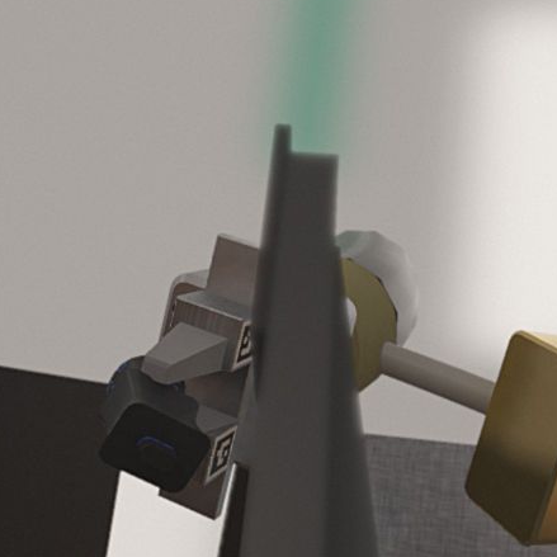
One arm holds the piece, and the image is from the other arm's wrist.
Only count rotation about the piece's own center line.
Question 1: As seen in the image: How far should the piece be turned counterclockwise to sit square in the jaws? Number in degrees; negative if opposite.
20
